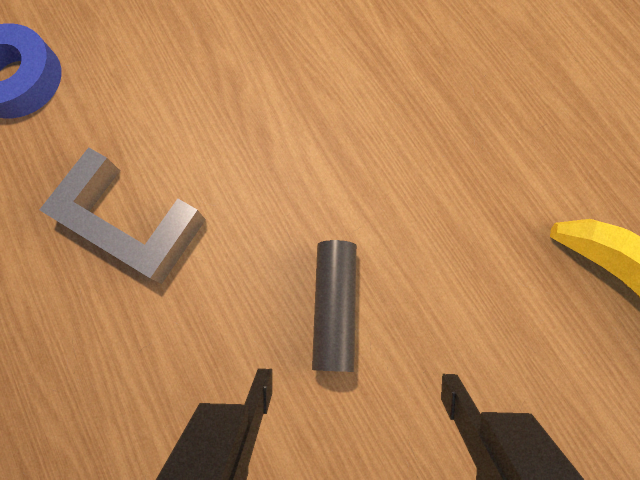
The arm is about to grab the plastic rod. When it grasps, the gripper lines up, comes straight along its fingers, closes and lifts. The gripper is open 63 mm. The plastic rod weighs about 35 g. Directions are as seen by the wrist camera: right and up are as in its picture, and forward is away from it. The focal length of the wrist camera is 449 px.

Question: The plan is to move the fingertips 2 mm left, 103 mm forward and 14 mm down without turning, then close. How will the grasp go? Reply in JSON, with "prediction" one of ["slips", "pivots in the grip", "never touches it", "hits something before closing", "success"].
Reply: {"prediction": "success"}

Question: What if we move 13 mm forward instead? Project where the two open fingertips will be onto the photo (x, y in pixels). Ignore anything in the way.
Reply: (275, 371) and (432, 375)

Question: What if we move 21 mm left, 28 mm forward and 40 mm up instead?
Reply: (231, 269) and (376, 273)

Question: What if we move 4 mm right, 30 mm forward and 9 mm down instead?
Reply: (288, 380) and (431, 384)

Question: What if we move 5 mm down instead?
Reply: (272, 393) and (441, 398)

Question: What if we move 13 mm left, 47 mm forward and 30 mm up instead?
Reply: (255, 288) and (386, 291)

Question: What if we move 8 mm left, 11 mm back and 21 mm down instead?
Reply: (246, 449) and (427, 456)

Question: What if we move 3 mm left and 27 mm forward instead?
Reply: (271, 361) and (417, 366)

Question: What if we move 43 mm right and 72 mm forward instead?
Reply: (366, 338) and (485, 342)
